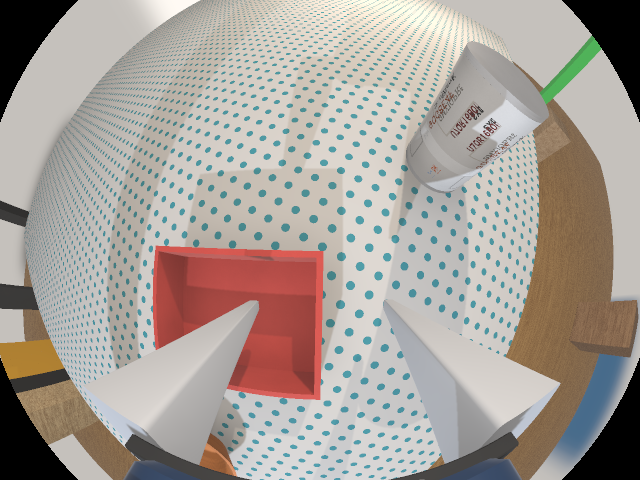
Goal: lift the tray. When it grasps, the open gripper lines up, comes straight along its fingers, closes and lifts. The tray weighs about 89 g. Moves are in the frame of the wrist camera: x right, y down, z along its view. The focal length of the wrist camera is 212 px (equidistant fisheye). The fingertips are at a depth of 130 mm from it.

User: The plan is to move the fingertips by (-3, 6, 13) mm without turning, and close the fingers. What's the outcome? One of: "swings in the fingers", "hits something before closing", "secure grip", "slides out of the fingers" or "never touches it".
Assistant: secure grip

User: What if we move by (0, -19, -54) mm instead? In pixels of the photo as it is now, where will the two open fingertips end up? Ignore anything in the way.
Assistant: (219, 298) and (424, 296)

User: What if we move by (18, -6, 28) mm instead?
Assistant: (291, 287) and (395, 285)
